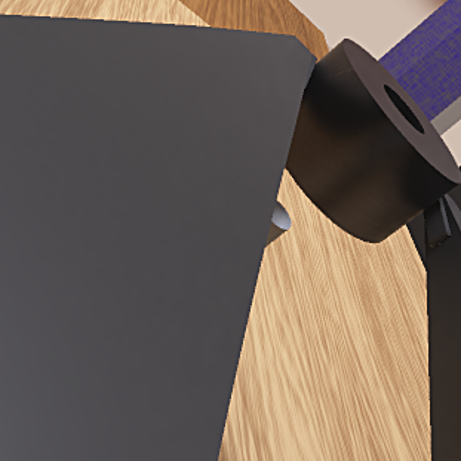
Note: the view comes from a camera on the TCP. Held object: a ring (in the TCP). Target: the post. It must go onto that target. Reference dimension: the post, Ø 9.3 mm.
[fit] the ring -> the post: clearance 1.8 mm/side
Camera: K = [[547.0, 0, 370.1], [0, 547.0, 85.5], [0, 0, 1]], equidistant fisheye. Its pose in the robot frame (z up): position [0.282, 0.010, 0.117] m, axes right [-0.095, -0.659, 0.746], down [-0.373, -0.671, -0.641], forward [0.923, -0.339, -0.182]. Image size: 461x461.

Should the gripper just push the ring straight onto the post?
Yes. It's lined up and straight, so guide it straight on.
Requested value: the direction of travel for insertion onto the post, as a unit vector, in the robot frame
[0.00, 0.00, -1.00]
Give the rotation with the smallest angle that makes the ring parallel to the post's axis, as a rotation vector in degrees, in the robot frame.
[-1, 0, 0]
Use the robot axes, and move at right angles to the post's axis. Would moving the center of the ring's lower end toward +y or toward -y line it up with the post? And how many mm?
+y, 0.3 mm
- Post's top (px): [276, 212]
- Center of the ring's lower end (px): [328, 170]
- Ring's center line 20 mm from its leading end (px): [401, 111]
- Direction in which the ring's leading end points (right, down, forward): [-0.75, 0.63, 0.18]
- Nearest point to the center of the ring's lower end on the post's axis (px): [327, 169]
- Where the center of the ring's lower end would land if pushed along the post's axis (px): [277, 212]
